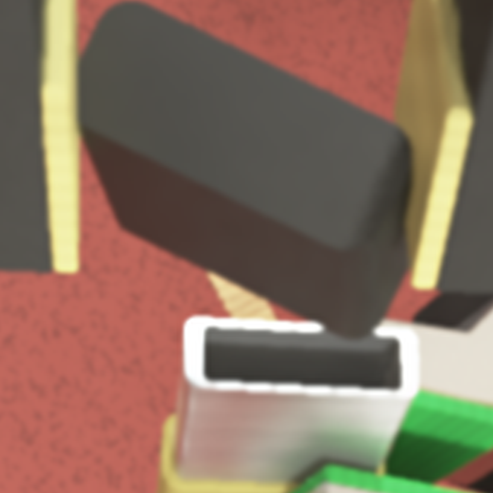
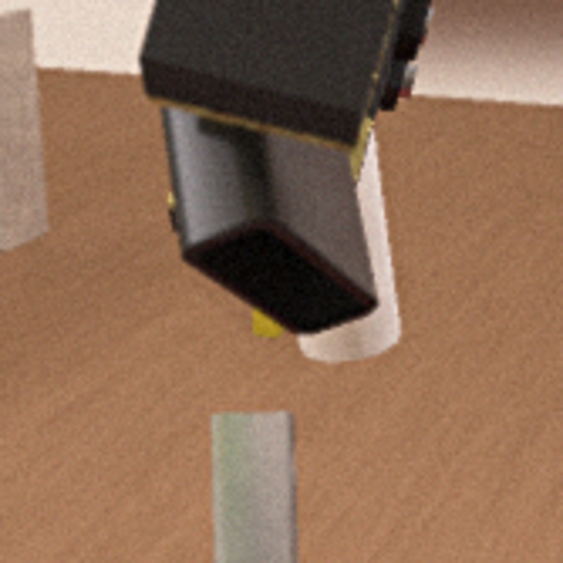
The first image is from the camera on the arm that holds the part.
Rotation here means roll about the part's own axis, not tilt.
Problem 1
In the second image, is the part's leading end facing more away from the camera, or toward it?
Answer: Toward
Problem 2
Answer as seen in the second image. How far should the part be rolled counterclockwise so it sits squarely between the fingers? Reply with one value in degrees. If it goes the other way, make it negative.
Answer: -27
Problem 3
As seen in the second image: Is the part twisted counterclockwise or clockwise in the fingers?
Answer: Counterclockwise
